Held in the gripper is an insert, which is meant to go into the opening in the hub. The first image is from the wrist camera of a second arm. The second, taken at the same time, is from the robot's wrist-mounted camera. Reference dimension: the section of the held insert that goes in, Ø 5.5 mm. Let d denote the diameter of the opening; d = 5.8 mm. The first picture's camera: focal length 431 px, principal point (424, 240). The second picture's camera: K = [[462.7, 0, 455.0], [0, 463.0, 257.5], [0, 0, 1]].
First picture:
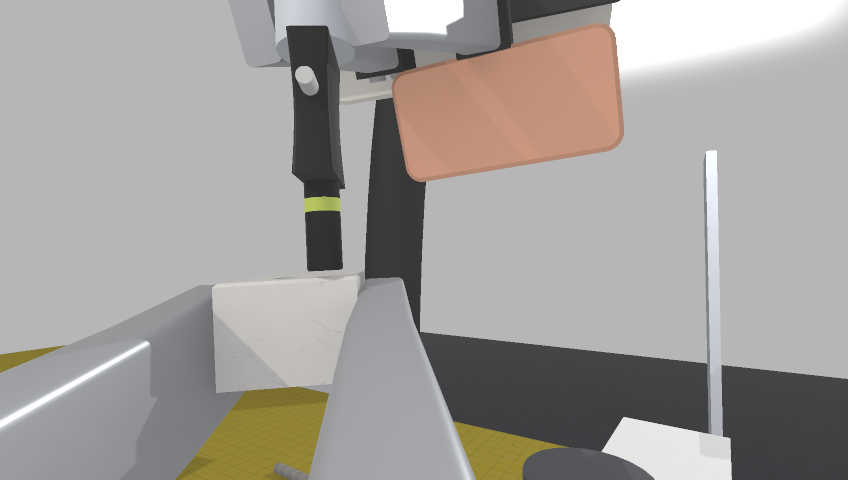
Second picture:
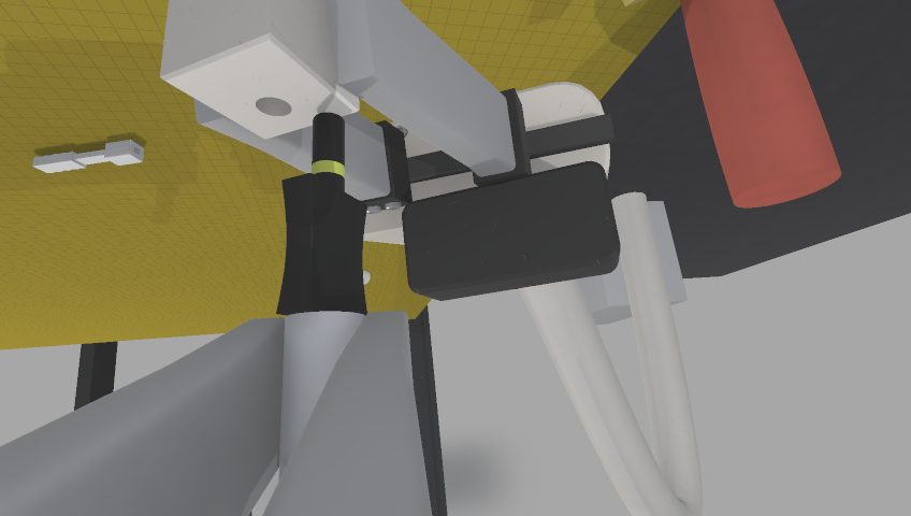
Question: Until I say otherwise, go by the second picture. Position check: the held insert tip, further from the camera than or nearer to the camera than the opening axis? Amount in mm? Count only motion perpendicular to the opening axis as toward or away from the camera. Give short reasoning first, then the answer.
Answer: The second picture: leading end at (329, 120), opening at (273, 107)
The first picture: leading end at (325, 270), opening at (291, 277)
Let g be the gap along the axis, d the offset away from the second picture's camera, and s the offset to the right in the second picture
s ≈ 9.1 mm
In the second picture it looks 0.8 mm out along the axis: 0.85 g + 0.52 d - 0.03 s = 0.8
In the first picture it looks 5.1 mm across the axis (right is positive): -0.81 d + 0.59 s = 5.1
Solving: g = 1.1 mm, d = 0.3 mm
Answer: 0.3 mm further
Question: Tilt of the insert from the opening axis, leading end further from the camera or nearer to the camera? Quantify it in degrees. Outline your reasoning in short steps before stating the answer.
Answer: If it were straight, the insert would be seen about 59° from end-on
It's seen about 59° from end-on
Its tail end leans 59 - 59 = 0°
Answer: 0°
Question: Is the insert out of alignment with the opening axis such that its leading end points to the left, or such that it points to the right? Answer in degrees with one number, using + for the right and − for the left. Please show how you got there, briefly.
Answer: Leading end at (329, 120)
30 mm back along its center line: (326, 288)
If it were straight, that would be at (326, 288)
The difference has a component of 0.5 px to the left
At about 6.49 px/mm, that's 0.5 / 6.49 = 0.1 mm
Its tail end leans asin(0.1 / 30) = 0° that way
Answer: 0
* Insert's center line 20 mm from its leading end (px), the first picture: (319, 143)
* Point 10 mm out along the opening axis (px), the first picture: (288, 218)
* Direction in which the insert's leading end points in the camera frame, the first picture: [0.05, 1.00, -0.04]
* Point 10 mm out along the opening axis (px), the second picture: (271, 161)
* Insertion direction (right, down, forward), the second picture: [-0.05, -0.97, 0.25]
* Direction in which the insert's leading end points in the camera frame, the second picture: [-0.06, -0.97, 0.25]
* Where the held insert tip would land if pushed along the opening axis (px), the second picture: (329, 115)
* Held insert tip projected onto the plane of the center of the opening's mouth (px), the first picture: (325, 277)
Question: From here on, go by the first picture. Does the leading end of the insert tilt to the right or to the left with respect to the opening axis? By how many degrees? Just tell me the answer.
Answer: 0°
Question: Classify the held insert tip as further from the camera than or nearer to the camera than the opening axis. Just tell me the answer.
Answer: Nearer
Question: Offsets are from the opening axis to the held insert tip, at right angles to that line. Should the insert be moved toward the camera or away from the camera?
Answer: away from the camera
